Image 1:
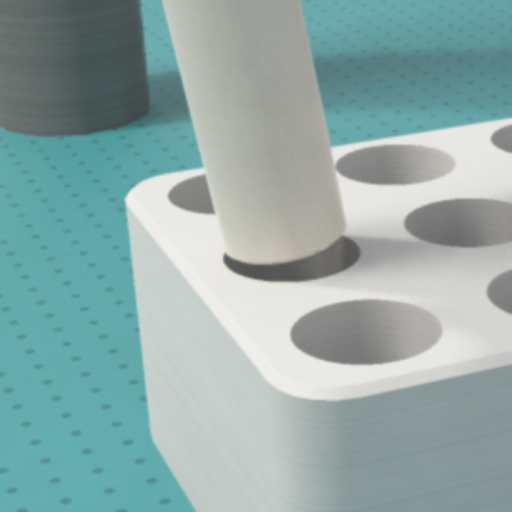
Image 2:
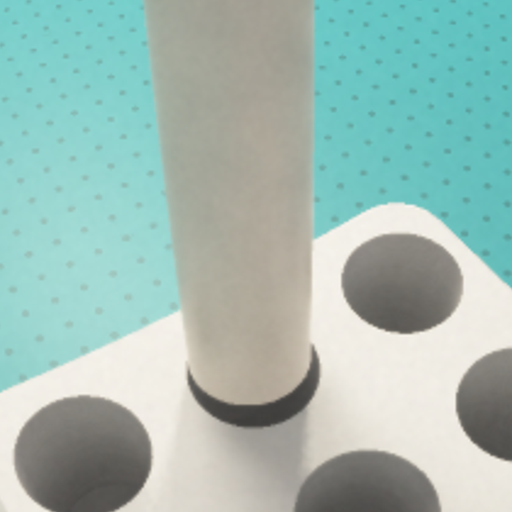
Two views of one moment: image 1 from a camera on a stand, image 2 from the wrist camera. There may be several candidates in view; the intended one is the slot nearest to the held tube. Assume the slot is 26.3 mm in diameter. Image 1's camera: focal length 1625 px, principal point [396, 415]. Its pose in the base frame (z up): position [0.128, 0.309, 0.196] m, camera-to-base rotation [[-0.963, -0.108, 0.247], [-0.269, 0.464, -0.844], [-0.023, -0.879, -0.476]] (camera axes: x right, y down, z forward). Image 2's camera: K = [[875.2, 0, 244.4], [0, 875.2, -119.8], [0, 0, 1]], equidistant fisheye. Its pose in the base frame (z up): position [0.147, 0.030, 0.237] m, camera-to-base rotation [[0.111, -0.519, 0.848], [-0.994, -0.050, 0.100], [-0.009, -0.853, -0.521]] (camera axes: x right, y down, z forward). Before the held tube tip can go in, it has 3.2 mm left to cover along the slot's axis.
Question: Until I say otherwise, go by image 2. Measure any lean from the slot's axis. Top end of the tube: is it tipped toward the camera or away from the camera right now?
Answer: away
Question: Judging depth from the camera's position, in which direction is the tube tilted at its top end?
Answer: Away from the camera's position
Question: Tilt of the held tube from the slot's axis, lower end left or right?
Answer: Right
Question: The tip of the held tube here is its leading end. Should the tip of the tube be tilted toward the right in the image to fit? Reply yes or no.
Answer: no
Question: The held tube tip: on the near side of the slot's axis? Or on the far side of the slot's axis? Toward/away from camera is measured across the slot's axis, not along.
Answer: Far side
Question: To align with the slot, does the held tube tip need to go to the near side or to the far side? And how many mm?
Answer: 0.7 mm to the near side
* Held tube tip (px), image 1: [286, 240]
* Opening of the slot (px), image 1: [291, 254]
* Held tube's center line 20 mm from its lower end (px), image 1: [263, 140]
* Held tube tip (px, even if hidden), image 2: [249, 359]
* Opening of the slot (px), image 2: [253, 369]
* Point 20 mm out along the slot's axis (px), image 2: [253, 320]
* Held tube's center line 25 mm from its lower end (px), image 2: [244, 277]
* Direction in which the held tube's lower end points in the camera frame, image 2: [0.04, 0.92, 0.38]
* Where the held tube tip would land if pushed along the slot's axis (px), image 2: [249, 366]
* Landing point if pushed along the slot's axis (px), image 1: [287, 255]
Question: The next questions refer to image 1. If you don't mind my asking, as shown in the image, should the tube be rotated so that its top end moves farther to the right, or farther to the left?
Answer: Its top end should move 9° farther to the right.
